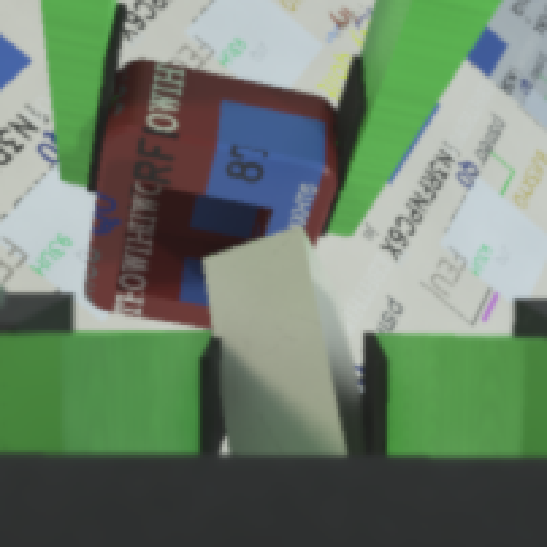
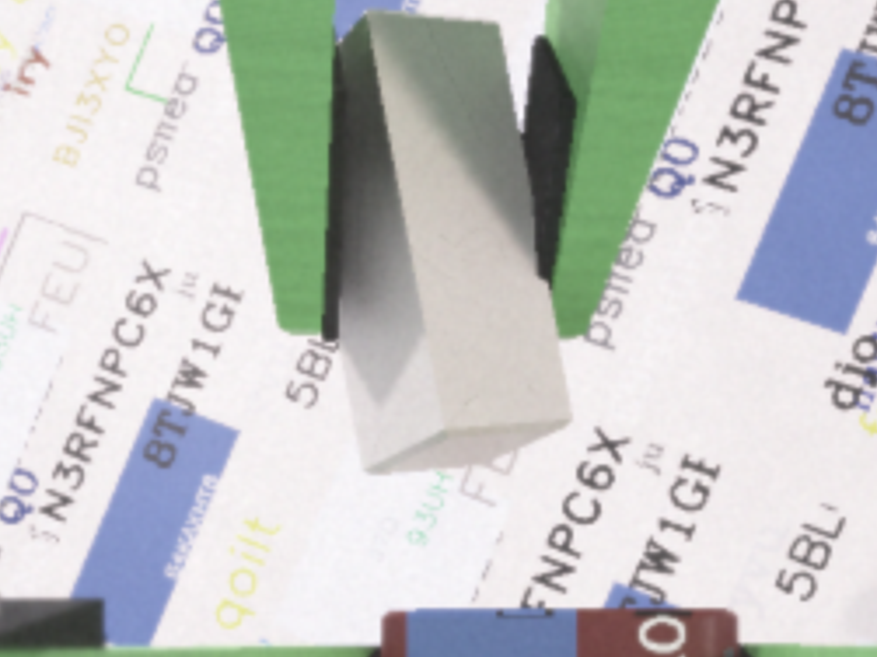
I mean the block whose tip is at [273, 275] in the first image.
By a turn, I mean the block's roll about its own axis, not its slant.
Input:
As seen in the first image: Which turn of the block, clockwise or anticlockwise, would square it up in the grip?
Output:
Clockwise
